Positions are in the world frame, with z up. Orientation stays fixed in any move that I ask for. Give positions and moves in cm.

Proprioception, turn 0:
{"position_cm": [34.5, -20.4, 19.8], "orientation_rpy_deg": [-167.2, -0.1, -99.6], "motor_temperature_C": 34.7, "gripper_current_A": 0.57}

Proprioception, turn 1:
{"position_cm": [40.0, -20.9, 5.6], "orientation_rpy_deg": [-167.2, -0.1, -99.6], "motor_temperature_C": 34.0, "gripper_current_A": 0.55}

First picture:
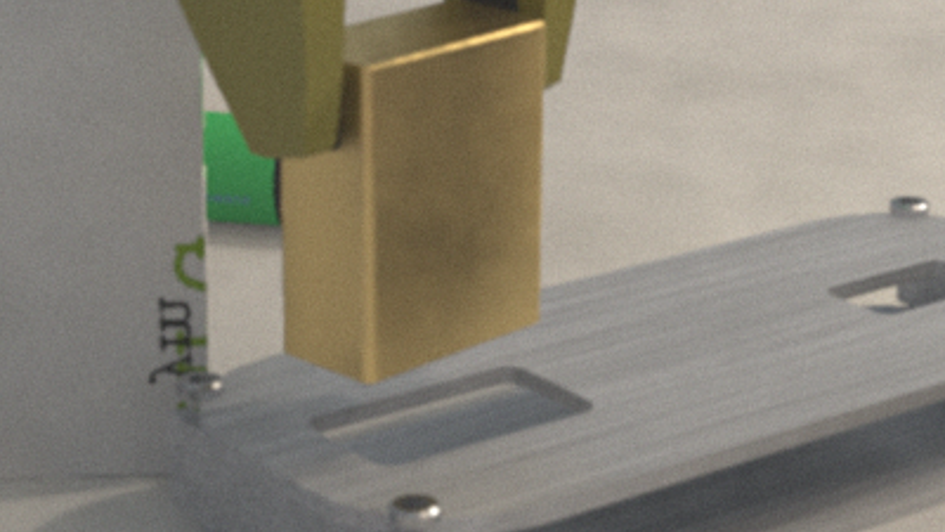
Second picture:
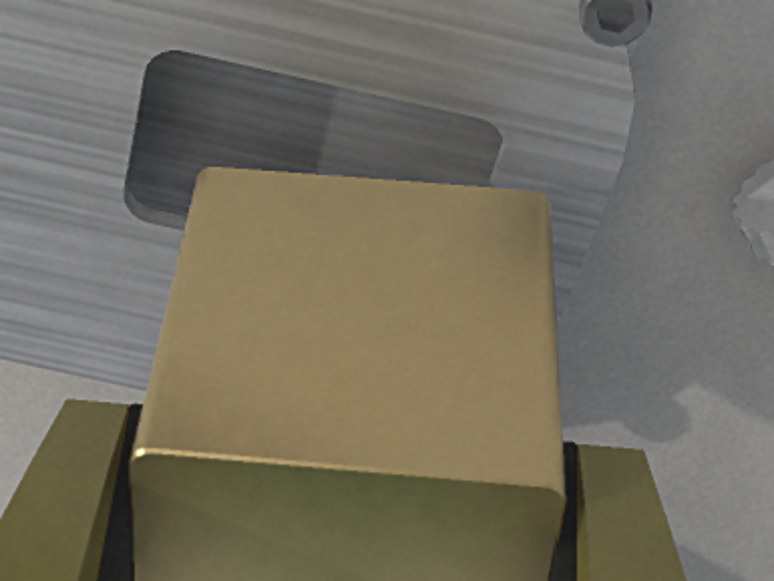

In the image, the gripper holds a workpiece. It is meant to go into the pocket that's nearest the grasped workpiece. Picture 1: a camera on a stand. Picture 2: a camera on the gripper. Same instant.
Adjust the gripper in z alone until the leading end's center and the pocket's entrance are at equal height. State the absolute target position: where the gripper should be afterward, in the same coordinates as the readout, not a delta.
[40.0, -20.9, 4.4]
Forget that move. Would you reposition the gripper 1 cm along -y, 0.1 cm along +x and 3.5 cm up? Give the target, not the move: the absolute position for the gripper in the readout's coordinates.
[40.1, -21.9, 9.1]
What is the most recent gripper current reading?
0.55 A
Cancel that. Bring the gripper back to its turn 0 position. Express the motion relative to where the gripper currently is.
[-5.5, 0.5, 14.2]
